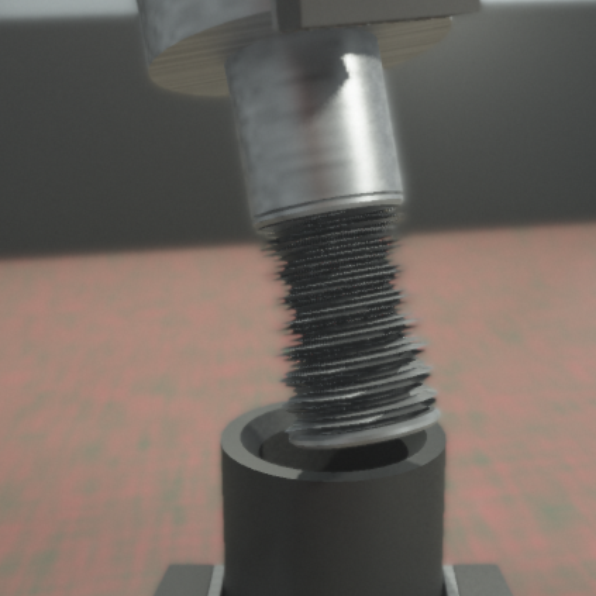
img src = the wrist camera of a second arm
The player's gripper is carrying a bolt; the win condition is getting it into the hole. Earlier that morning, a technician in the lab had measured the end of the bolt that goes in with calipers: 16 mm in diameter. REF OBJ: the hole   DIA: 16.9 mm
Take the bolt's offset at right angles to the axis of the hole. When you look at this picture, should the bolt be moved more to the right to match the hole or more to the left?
left
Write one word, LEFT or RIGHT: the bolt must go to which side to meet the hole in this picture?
LEFT
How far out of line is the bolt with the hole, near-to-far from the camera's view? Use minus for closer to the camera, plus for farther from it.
-10.2 mm
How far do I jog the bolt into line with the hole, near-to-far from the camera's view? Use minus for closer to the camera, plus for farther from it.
+10.2 mm
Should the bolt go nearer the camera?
No
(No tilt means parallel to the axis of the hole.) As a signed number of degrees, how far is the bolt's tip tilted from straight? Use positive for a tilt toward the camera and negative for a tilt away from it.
+13°
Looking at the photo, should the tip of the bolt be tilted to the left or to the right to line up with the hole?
To the left.
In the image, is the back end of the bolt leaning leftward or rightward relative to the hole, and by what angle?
Leftward, 10°
